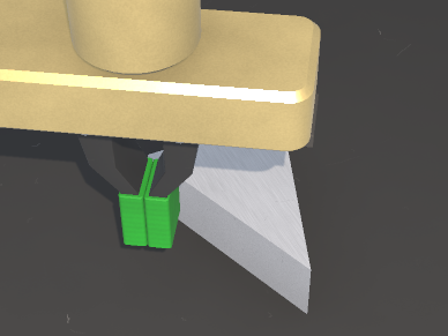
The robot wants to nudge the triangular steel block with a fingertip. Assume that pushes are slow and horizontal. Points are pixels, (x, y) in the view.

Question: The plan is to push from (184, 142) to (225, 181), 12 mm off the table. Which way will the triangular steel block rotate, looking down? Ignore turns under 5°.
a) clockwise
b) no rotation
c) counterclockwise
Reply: b
